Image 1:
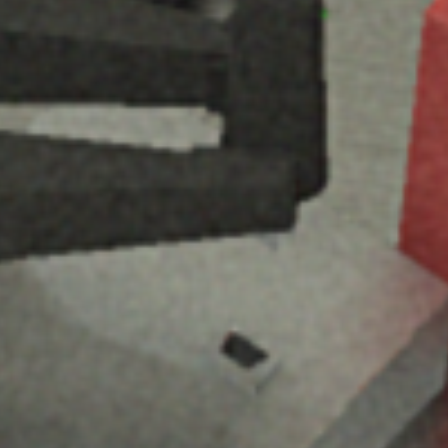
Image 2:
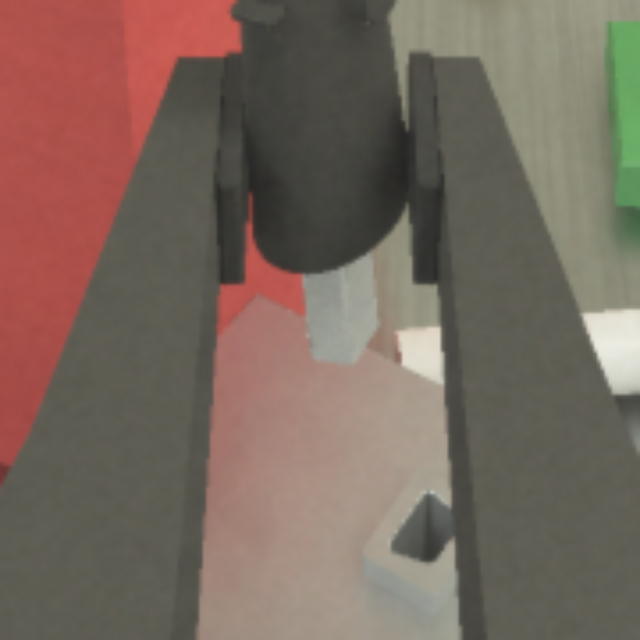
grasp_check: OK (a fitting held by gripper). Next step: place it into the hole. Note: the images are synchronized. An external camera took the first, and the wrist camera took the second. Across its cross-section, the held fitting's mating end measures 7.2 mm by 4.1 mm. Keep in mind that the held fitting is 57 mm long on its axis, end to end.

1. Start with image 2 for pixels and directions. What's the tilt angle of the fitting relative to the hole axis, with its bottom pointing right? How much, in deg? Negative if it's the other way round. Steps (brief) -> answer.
Bottom at (347, 338)
30 mm back along its center line: (320, 80)
If it were straight, that would be at (343, 76)
The difference has a component of 22.5 px left
At about 11.73 px/mm, that's 22.5 / 11.73 = 1.9 mm
Its back end leans asin(1.9 / 30) = 4° that way, so its bottom points right
Answer: 4
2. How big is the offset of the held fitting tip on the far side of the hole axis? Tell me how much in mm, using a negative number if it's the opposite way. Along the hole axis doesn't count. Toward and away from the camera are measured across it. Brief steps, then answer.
Image 2: bottom at (347, 338), hole at (427, 529)
Image 1: bottom at (270, 235), hole at (242, 350)
Let g be the gap along the axis, d the offset away from image 2's camera, and s the offset to the right in image 2
s ≈ -7.5 mm
In image 2 it looks 15.2 mm out along the axis: 0.61 g + 0.79 d + 0.03 s = 15.2
In image 1 it looks 3.4 mm across the axis (right is positive): 0.99 d - 0.1 s = 3.4
Solving: g = 21.8 mm, d = 2.7 mm
Answer: 2.7
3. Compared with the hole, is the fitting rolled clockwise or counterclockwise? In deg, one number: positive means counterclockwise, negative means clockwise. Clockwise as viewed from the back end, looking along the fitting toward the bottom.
4
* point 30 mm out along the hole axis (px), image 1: (247, 241)
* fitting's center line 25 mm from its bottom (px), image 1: (274, 128)
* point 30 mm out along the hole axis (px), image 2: (430, 293)
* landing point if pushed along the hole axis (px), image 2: (349, 503)
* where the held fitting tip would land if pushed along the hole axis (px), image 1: (266, 314)
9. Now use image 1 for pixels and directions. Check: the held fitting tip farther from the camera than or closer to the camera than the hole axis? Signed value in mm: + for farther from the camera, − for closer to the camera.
7.2
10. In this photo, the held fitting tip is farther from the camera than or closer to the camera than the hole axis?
farther
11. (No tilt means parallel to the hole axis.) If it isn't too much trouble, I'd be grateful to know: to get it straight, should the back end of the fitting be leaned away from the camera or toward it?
Toward
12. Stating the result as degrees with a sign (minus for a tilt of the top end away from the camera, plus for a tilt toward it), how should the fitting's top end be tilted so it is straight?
+4°
